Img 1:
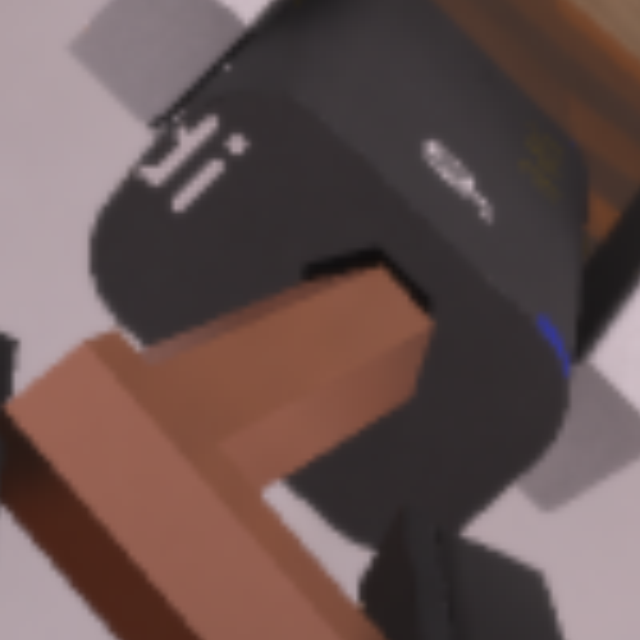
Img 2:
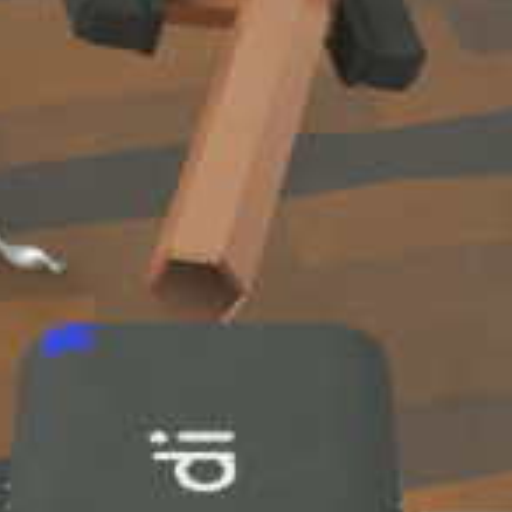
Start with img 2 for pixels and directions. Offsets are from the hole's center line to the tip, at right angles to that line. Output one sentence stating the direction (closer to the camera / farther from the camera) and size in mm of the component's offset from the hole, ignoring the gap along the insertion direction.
The component is 2.0 mm closer to the camera.

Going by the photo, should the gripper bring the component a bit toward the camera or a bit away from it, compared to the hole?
A bit away from the camera, 2.0 mm.

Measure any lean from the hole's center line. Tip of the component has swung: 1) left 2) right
1

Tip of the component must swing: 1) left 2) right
2

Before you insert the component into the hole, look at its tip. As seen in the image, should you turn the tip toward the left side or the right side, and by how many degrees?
The right side, 12 degrees
